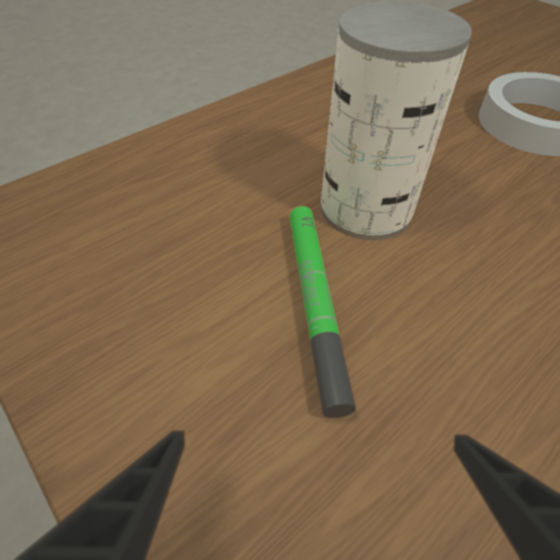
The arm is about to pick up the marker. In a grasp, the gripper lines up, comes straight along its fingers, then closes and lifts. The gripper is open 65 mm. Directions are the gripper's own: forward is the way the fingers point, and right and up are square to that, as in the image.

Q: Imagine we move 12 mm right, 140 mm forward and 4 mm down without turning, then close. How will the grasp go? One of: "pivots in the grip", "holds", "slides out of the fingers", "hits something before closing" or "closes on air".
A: holds

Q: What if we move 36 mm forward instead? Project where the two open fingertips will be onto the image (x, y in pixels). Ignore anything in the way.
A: (209, 378) and (409, 380)

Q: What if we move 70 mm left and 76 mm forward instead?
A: (56, 337) and (213, 339)
